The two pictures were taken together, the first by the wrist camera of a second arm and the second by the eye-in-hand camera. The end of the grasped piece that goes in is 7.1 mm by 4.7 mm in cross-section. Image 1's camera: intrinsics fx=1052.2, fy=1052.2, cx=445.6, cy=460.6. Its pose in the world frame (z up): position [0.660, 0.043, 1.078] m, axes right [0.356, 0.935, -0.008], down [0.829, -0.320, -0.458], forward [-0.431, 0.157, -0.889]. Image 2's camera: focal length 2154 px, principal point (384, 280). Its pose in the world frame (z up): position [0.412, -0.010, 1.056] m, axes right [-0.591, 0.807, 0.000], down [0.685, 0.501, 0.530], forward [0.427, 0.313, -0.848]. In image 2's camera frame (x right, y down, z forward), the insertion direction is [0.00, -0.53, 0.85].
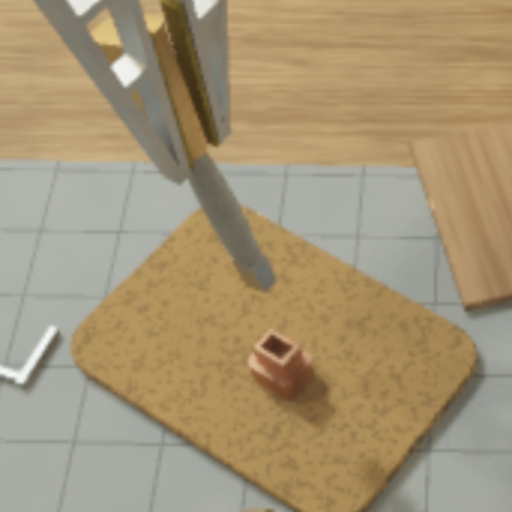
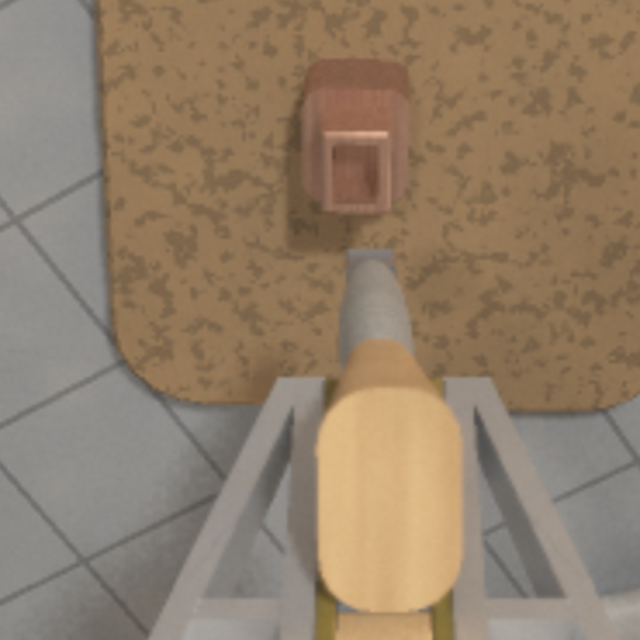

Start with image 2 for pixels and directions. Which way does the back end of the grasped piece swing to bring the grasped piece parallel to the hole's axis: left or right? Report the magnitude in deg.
left, 1 deg
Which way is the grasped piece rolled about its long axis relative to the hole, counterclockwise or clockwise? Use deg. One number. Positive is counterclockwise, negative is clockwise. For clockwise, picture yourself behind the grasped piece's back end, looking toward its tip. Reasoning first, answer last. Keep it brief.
Across its tip, its midline runs from (345, 283) to (394, 282)
Matched to the hole, that would run from (345, 282) to (394, 283)
So it's rolled about 1° counterclockwise
Answer: +1
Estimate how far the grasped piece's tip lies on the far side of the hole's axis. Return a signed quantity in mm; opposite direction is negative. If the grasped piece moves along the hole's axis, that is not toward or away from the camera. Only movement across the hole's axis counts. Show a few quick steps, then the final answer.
Image 2: tip at (369, 283), hole at (355, 174)
Image 1: tip at (262, 283), hole at (276, 346)
Let g be the gap along the axis, d the offset away from image 2's camera, and s the offset to the right in image 2
s ≈ 1.7 mm
In image 2 it looks 10.6 mm out along the axis: 0.49 g + 0.87 d - 0.01 s = 10.6
In image 1 it looks 15.1 mm out along the axis: 0.57 g - 0.64 d + 0.52 s = 15.1
Solving: g = 23.7 mm, d = -1.1 mm
Answer: -1.1
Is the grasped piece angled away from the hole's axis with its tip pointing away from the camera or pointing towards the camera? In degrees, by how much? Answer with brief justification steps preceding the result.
Tip at (369, 283)
50 mm back along its center line: (383, 434)
If it were straight, that would be at (366, 621)
The difference has a component of 165.3 px towards the camera
At about 10.21 px/mm, that's 165.3 / 10.21 = 16.2 mm
Its back end leans asin(16.2 / 50) = 19° that way, so its tip points away from the camera
Answer: away, 19 deg
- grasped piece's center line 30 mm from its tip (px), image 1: (206, 180)
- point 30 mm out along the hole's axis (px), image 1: (256, 274)
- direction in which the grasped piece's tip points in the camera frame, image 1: [0.26, 0.61, 0.75]
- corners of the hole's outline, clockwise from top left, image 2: (332, 143), (379, 145), (377, 205), (331, 204)
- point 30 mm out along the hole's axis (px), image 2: (351, 327)
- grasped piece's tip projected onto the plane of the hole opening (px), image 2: (371, 166)
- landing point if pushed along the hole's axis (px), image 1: (277, 340)
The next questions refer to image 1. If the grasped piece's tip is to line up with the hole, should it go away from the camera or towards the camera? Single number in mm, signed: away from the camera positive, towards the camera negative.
-1.9
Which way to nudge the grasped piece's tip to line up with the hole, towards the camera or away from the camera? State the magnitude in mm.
towards, 1.9 mm
